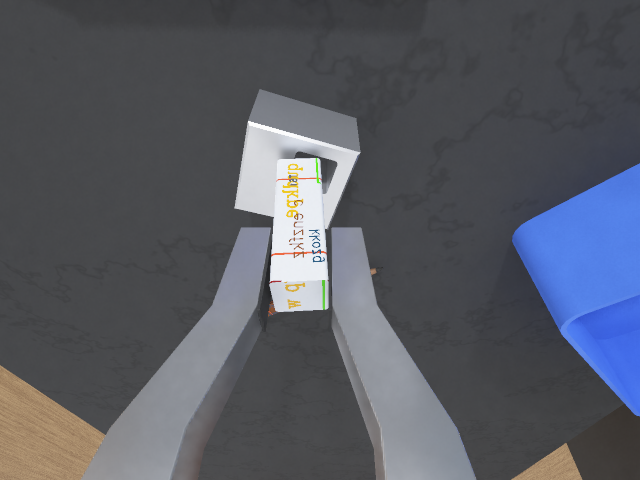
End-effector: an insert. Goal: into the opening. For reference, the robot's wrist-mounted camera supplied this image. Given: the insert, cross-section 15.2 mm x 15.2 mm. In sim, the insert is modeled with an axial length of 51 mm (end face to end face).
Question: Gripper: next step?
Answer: Tilt the insert's back end 4° left and 4° toward the camera, pivoting on its tip. Twist it 17° clockwise, as seen from its back end. Move the insert 4.4 mm right and 0.8 mm away from the camera. Then guide it straight in.
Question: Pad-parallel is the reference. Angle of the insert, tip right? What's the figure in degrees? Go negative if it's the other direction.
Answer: -3
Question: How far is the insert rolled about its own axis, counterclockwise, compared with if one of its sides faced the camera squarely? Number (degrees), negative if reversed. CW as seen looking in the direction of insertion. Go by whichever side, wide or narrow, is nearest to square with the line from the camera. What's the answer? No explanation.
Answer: +3
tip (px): (299, 175)
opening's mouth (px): (312, 173)
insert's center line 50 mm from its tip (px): (300, 292)
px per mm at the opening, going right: 2.7
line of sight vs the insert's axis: 39°
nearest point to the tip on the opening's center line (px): (311, 178)
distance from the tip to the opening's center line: 4.5 mm
